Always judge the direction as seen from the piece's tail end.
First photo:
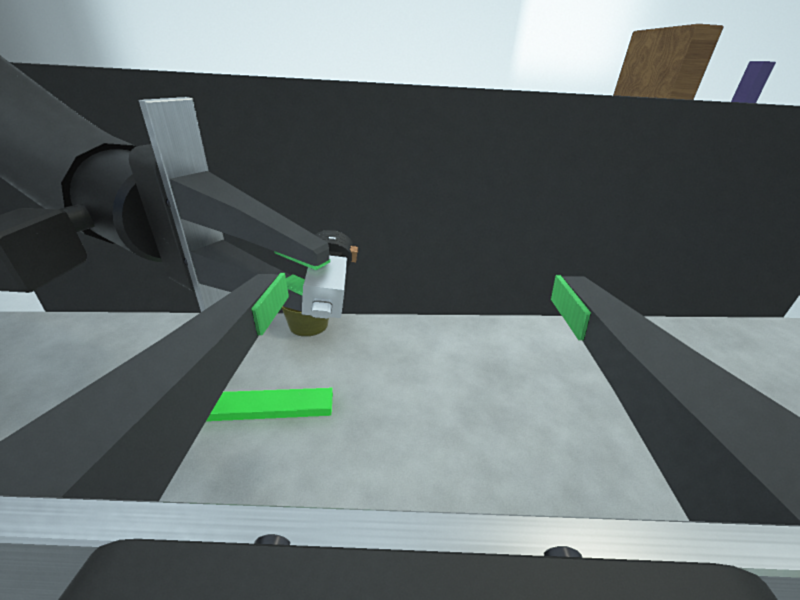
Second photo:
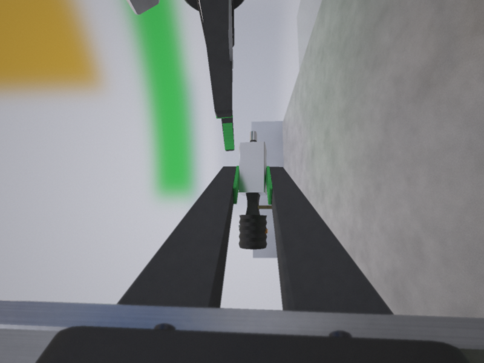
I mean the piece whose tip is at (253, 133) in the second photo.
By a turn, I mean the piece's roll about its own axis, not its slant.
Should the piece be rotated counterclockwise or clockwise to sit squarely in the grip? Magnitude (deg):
Clockwise, 8°

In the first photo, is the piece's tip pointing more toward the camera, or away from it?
Toward

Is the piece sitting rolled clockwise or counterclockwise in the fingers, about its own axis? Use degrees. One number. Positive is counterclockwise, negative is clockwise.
8
